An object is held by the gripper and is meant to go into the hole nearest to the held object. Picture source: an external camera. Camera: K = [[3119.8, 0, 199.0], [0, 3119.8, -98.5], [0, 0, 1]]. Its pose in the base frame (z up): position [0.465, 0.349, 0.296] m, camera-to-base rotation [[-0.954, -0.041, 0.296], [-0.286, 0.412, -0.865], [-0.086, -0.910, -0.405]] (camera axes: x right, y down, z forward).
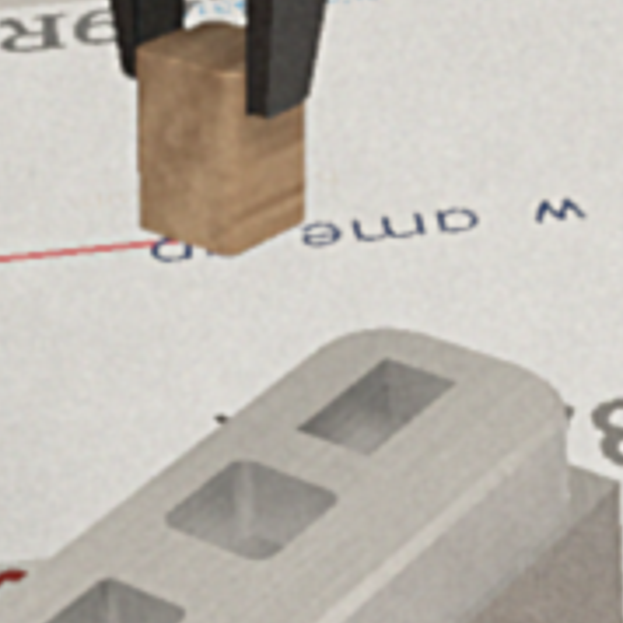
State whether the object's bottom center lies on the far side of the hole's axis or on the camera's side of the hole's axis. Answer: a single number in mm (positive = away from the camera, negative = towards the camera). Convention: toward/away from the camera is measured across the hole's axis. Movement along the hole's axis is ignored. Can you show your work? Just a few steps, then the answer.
Bottom at (221, 224), hole at (251, 509)
Gap along the axis ≈ 41.1 mm
Pushed straight in, it lands at (249, 513)
Its miss has a component of 4.1 px towards the camera
Scale that way ≈ 4.72 px/mm
Offset = 4.1 / 4.72 = 0.9 mm
Final answer: -0.9

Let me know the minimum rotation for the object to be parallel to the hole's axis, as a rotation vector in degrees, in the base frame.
[-8, 3, 0]

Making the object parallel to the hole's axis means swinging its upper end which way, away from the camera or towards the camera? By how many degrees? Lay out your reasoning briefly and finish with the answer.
If it were straight, the object would be seen about 60° from end-on
It's seen about 67° from end-on
Its upper end leans 67 - 60 = 7° away from the camera, so its bottom points towards the camera
Final answer: 7° towards

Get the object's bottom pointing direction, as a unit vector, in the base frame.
[0.05, 0.14, -0.99]

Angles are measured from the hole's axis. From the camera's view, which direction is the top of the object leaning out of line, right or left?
Right

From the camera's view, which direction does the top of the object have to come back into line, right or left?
Left

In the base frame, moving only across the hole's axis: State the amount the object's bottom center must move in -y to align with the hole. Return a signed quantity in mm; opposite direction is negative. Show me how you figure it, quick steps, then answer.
Move right ≈ 0.3 mm, along [-0.95, -0.33, 0.00]
Move away from the camera ≈ 0.9 mm, along [0.33, -0.95, 0.00]
y: 0.3 × -0.33 + 0.9 × -0.95 = -1.0 mm
Final answer: 1.0
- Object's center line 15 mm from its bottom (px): (222, 105)
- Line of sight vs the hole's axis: 55°
